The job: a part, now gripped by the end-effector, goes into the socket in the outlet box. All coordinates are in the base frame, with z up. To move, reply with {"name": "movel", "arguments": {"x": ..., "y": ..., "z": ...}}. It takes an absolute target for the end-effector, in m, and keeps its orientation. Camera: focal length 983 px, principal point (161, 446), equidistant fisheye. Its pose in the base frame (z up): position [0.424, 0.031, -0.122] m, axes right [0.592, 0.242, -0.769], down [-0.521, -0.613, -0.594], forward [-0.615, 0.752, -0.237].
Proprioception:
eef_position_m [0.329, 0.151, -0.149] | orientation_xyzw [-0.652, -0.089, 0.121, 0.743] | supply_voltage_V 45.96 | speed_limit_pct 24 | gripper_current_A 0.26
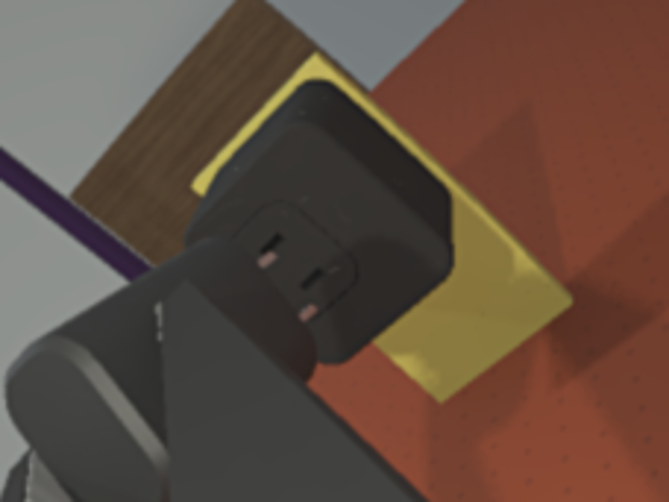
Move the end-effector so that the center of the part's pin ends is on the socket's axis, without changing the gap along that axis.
{"name": "movel", "arguments": {"x": 0.315, "y": 0.151, "z": -0.156}}
